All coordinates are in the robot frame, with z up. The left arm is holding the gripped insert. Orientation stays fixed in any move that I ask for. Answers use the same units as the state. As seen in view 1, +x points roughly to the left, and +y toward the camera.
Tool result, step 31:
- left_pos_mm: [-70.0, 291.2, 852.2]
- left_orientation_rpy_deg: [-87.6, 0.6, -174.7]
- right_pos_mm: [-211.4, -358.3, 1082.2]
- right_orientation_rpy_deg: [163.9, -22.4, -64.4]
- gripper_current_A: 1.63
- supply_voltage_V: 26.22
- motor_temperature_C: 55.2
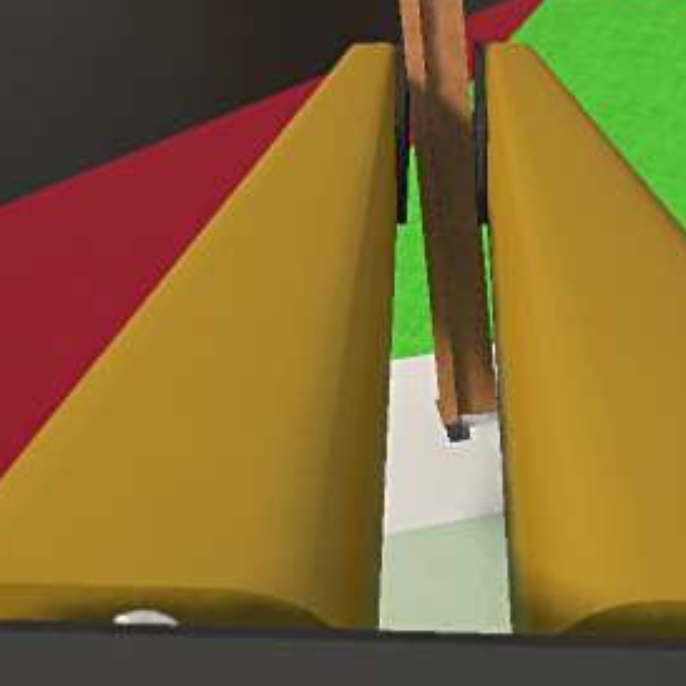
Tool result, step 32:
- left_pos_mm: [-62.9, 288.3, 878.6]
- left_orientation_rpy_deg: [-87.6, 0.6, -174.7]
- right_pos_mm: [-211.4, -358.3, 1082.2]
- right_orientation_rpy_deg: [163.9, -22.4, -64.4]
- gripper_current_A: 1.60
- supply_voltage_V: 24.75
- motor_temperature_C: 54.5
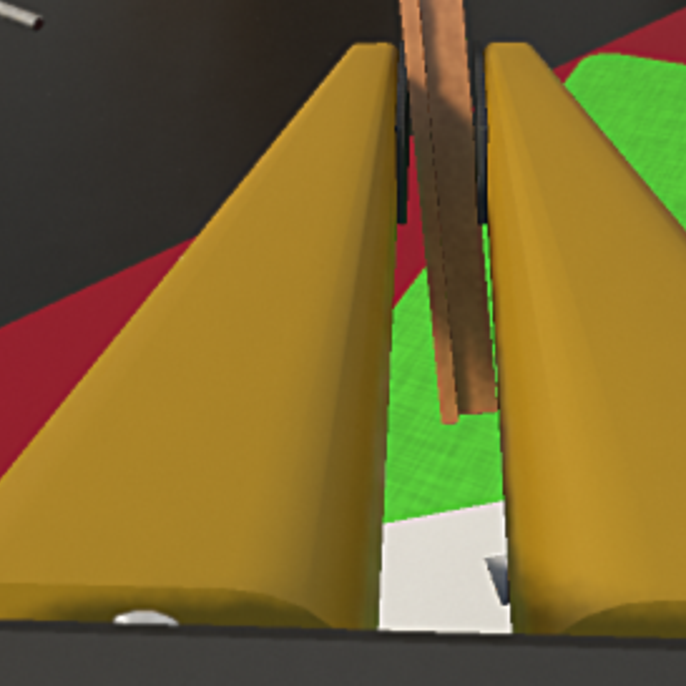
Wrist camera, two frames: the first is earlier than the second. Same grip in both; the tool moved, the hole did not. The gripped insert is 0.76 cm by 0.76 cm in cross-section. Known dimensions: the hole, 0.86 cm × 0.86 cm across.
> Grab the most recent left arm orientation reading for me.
[-87.6, 0.6, -174.7]
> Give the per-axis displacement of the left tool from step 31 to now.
[7.1, -2.9, 26.4]
